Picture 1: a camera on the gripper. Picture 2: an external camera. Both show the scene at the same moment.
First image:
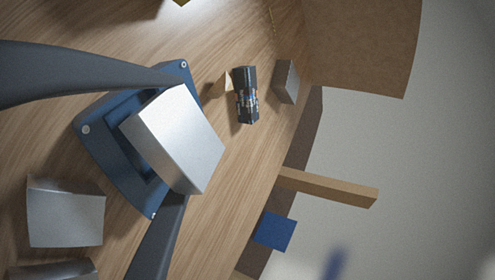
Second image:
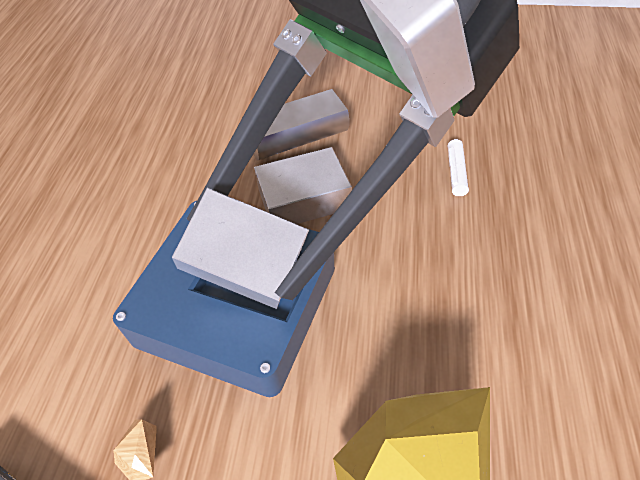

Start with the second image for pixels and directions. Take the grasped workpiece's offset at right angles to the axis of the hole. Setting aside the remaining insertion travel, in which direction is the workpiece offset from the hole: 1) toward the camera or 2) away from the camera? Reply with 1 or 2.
2

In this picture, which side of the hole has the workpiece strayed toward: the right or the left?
It has strayed toward the left.

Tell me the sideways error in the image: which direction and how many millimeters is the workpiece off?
Left, 3.5 mm

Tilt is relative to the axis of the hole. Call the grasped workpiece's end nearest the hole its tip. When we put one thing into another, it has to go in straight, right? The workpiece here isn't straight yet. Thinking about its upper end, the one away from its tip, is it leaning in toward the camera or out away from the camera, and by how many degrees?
In toward the camera, 22 degrees.

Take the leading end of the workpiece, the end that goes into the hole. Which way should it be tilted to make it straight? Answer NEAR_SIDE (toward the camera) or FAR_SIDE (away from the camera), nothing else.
NEAR_SIDE

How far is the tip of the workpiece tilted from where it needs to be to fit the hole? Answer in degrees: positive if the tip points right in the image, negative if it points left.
-4°

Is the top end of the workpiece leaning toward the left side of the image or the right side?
Right side

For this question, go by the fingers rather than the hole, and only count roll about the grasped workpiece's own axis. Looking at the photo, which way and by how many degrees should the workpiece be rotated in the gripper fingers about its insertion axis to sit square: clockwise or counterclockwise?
clockwise, 22°
